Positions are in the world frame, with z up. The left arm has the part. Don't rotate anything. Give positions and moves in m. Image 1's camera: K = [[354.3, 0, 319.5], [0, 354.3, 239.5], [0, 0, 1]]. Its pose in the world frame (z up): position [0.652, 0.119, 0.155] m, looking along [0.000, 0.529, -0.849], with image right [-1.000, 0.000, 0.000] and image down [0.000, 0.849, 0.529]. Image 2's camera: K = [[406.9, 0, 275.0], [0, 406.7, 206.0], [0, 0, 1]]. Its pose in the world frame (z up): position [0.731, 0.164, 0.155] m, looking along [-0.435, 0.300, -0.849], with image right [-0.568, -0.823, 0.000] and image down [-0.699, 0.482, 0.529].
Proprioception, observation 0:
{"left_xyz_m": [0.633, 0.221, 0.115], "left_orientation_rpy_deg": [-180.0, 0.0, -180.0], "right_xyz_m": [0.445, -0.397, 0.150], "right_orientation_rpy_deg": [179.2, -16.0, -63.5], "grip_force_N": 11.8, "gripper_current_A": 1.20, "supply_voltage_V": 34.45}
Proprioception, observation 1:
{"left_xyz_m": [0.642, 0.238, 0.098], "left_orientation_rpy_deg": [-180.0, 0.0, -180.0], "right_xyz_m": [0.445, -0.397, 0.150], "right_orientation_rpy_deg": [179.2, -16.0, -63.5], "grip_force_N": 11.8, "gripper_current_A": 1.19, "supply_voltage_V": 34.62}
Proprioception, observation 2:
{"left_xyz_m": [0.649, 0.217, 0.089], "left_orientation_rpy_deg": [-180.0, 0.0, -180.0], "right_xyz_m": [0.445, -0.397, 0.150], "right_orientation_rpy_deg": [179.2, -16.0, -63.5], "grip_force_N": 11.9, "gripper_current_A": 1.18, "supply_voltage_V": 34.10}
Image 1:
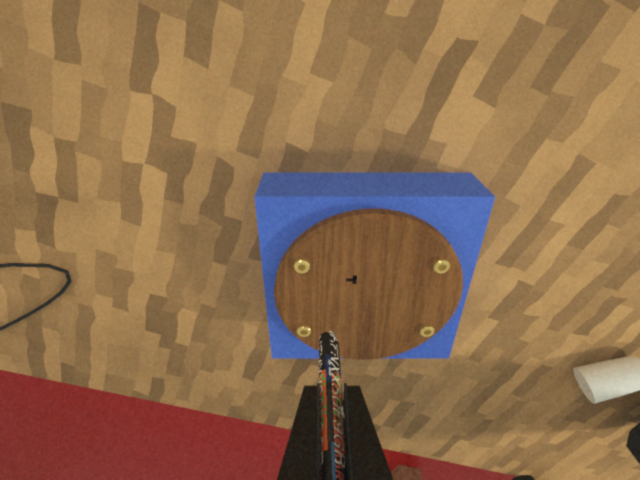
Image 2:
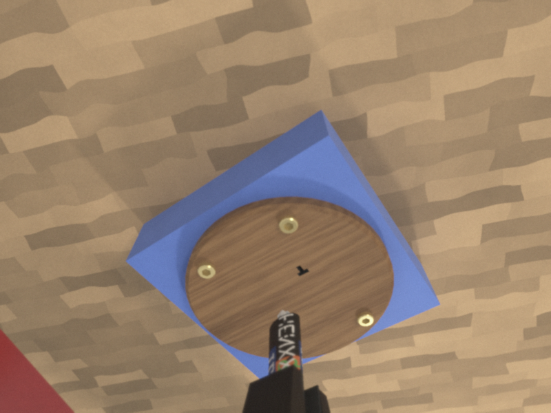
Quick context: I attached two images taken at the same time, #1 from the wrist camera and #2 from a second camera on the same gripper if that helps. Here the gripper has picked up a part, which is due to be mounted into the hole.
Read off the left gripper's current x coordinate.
0.649 m
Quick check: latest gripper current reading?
1.18 A
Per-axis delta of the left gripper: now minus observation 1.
[0.007, -0.021, -0.009]
